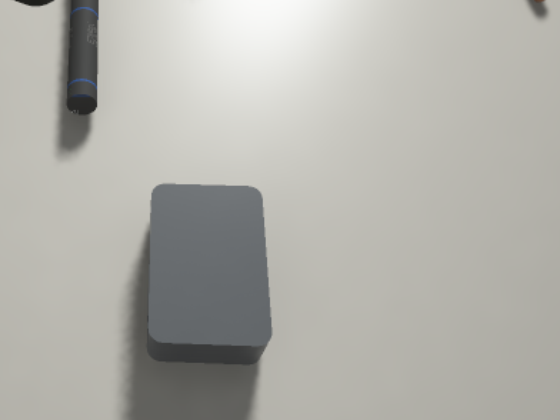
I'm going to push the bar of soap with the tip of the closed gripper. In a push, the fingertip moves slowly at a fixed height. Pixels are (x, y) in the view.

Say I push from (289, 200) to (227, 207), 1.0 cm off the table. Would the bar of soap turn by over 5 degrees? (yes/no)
yes

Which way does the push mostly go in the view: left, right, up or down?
left
